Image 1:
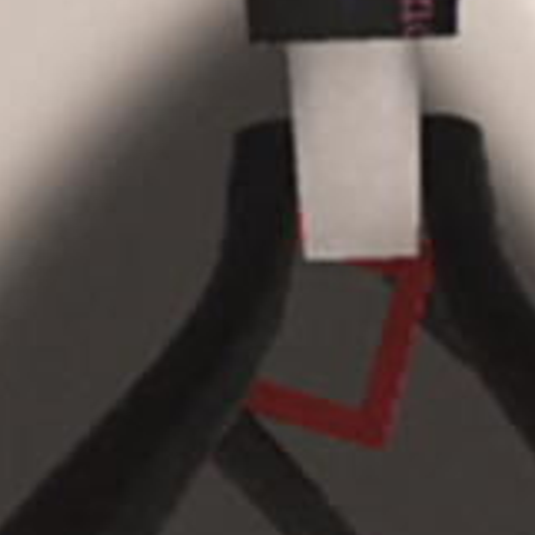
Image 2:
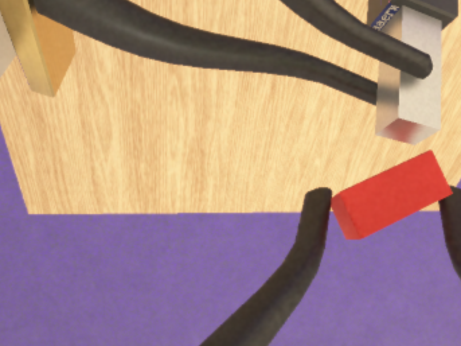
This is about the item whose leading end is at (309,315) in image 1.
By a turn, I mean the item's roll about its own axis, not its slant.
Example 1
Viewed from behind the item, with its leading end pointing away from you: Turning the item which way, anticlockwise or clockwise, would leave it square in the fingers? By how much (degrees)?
anticlockwise, 14°

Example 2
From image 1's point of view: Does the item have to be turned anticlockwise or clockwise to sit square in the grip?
clockwise

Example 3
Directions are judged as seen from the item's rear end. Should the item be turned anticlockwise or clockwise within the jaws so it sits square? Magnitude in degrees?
anticlockwise, 14°
